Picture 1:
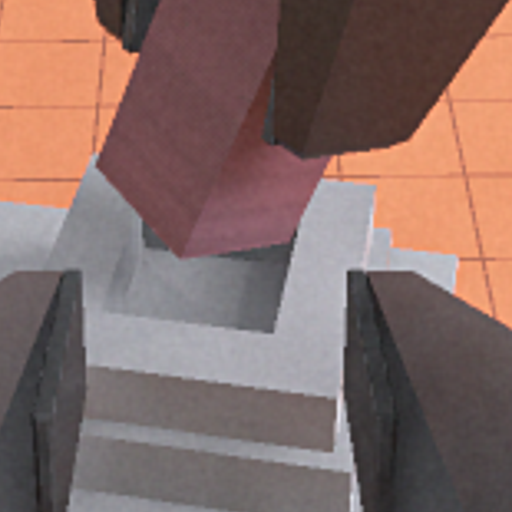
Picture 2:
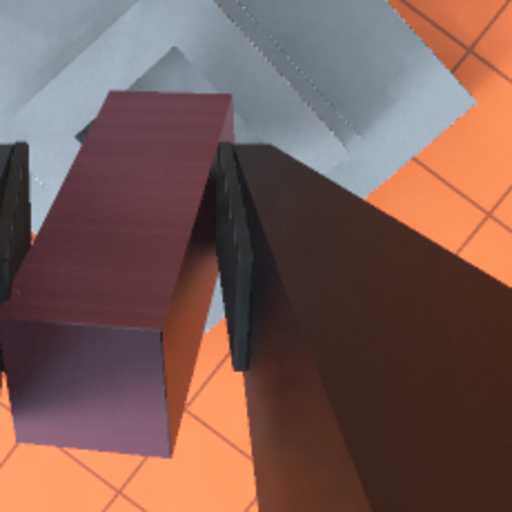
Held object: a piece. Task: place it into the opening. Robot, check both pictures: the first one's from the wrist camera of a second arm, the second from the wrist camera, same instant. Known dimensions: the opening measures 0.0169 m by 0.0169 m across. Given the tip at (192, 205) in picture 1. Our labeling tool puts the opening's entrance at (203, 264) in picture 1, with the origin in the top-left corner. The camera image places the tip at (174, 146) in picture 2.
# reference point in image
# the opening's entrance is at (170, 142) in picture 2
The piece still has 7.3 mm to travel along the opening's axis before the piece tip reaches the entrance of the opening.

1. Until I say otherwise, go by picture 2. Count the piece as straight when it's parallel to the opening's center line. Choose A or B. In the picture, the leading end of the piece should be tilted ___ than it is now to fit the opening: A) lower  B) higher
A

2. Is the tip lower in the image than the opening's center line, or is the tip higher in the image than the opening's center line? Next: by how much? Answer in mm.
higher, 1 mm

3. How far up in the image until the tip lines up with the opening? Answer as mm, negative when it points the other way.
-1

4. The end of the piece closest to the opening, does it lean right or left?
It leans right.

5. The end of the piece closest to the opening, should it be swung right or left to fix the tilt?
It should be swung left.

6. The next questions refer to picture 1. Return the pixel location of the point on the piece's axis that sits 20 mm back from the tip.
(272, 28)

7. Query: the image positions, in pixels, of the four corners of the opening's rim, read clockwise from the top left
(140, 200), (300, 219), (273, 334), (99, 311)

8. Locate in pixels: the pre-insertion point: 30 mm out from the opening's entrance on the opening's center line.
(197, 3)

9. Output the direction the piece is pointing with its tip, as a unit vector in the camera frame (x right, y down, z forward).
[-0.36, 0.77, 0.53]

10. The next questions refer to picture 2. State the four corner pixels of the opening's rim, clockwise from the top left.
(74, 136), (175, 45), (268, 148), (165, 237)

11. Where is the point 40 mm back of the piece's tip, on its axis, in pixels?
(91, 372)

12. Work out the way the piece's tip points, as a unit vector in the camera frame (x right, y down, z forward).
[0.22, -0.49, 0.85]

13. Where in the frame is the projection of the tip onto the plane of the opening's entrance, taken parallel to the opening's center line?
(177, 138)

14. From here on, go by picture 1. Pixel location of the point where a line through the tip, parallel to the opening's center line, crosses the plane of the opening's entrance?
(193, 261)

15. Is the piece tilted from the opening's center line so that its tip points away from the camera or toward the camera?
toward

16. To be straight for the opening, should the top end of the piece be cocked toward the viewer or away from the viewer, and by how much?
Toward the viewer, 7°
